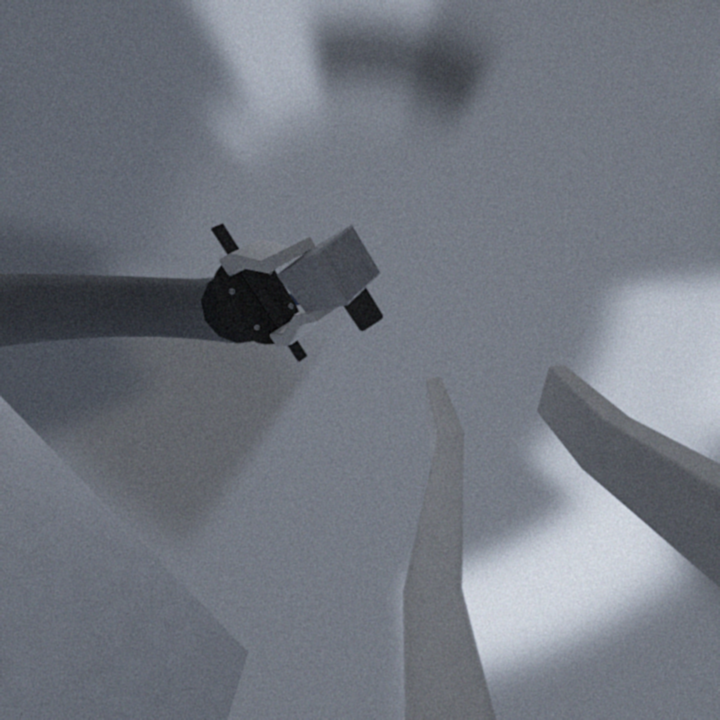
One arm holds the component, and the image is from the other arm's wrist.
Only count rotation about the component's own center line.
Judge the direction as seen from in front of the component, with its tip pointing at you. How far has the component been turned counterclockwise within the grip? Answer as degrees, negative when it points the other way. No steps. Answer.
7.9
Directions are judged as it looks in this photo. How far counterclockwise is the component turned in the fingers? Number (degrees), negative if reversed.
7.9
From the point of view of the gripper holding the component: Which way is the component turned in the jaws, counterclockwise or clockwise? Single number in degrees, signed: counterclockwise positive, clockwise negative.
-7.9
